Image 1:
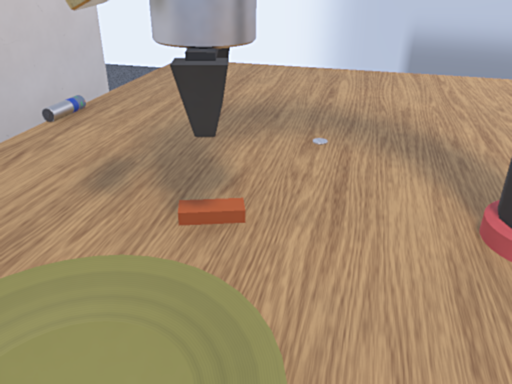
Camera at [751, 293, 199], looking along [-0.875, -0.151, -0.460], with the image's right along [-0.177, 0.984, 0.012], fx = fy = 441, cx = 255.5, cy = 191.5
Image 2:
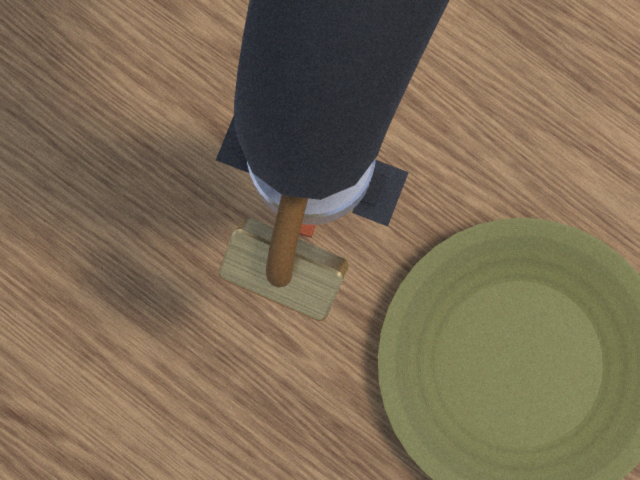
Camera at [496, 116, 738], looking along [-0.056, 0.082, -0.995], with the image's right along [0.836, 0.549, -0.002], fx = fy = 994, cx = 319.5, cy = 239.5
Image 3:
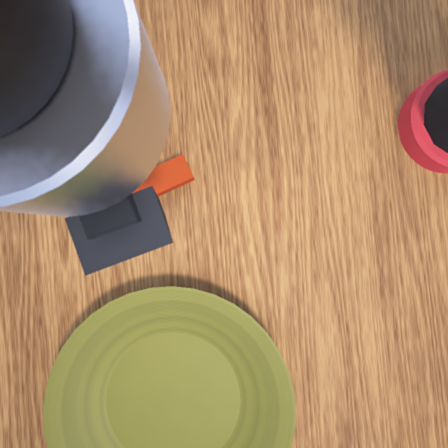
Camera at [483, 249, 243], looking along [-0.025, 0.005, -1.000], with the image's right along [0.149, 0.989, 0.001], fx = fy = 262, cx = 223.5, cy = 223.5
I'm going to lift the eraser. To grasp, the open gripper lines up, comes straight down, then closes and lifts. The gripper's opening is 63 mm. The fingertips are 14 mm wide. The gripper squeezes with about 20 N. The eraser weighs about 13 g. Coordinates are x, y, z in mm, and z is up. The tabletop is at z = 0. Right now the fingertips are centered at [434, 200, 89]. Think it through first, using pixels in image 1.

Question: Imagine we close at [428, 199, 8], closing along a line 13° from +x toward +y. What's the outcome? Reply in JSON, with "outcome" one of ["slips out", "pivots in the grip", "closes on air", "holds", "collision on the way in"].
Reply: Open fingertips: [213, 192] and [210, 228]
Their height above the table: 8 mm
Way in: clear.
The fingers overlap it by 5 mm from their tips.
Width at the pads: 23 mm
Once gripped, the pads press on it head-on.
Weight: about 13 g
Center of mass: [211, 211], 0 mm horizontally from the middle of where it's gripped
The pads can hold that.
Answer: {"outcome": "holds"}
